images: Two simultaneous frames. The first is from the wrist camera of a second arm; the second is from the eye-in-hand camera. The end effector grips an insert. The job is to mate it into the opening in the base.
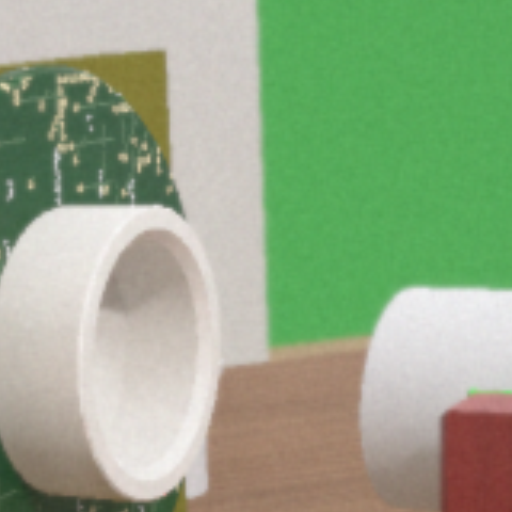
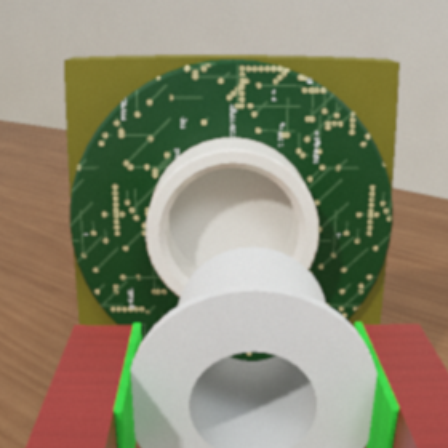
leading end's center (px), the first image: x=407, y=398
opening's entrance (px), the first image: x=155, y=355
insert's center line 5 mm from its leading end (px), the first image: x=445, y=401
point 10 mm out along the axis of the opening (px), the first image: x=222, y=358
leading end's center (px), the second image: x=252, y=317
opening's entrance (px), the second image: x=232, y=234
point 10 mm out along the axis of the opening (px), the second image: x=234, y=249
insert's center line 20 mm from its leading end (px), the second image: x=252, y=370
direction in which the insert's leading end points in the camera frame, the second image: [0.05, -0.34, 0.94]
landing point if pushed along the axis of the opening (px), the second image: x=244, y=254
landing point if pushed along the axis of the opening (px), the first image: x=166, y=386

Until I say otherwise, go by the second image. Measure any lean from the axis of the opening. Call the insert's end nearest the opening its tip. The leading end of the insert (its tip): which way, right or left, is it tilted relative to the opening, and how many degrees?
Right, 3°

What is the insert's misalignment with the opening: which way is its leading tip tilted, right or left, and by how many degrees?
Right, 3 degrees

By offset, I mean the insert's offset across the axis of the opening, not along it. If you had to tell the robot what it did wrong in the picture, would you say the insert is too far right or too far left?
I'd say it's too far right.

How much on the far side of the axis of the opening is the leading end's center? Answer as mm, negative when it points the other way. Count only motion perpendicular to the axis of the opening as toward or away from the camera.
5.1

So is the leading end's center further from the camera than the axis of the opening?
yes
